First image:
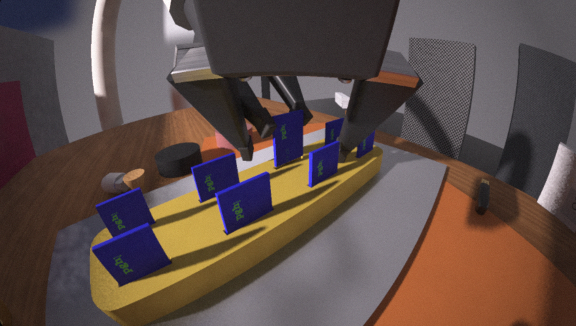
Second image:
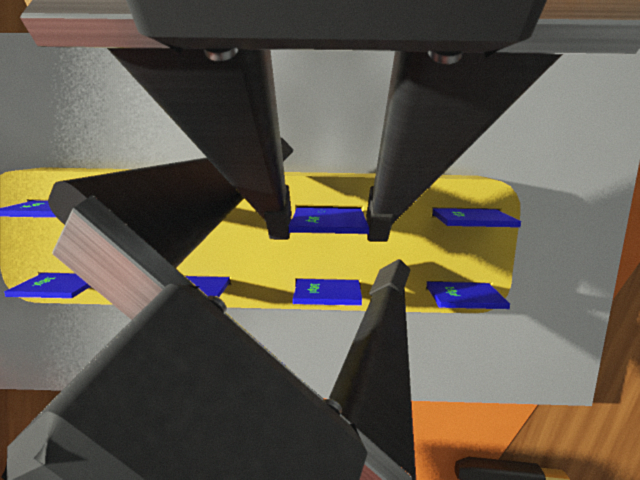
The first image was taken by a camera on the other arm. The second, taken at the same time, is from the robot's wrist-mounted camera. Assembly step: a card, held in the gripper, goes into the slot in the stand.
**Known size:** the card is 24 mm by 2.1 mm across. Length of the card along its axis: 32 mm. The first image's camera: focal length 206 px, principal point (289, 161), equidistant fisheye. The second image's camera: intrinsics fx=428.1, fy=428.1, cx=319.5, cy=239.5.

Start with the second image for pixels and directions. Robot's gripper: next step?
It's lined up and straight, so guide it straight in.
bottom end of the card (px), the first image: (289, 160)
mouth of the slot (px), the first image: (289, 162)
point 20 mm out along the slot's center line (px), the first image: (288, 133)
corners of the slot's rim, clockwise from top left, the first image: (273, 167), (301, 156), (304, 157), (276, 169)
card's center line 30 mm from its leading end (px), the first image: (288, 116)
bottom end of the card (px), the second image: (329, 211)
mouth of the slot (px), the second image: (329, 210)
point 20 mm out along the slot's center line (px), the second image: (329, 220)
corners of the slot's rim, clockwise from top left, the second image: (296, 205), (362, 207), (362, 214), (296, 213)
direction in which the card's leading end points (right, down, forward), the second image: [0.02, -0.24, 0.97]
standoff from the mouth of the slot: 1.2 mm
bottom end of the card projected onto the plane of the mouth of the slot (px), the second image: (329, 210)
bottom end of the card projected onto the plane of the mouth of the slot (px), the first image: (289, 162)
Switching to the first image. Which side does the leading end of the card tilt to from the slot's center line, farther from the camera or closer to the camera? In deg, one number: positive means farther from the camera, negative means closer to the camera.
0
